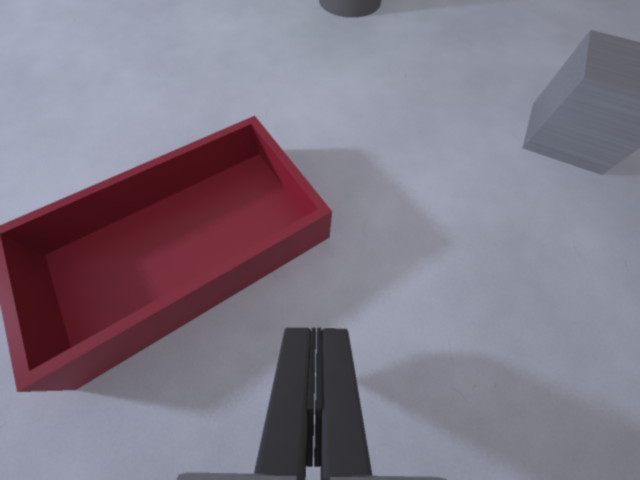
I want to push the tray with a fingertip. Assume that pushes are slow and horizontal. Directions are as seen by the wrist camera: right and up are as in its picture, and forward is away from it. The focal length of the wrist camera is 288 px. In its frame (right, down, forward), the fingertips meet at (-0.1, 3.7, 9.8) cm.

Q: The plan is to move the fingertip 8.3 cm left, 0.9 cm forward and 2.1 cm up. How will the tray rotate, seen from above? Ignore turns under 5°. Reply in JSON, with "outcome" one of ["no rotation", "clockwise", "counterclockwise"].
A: {"outcome": "clockwise"}

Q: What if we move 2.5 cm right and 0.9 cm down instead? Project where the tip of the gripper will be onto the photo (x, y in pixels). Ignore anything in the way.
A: (388, 377)

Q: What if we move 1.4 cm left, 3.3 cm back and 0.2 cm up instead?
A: (253, 395)

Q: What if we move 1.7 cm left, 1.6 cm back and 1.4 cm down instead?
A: (255, 419)

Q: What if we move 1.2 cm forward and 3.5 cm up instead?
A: (316, 247)

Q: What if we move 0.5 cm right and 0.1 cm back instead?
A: (331, 351)
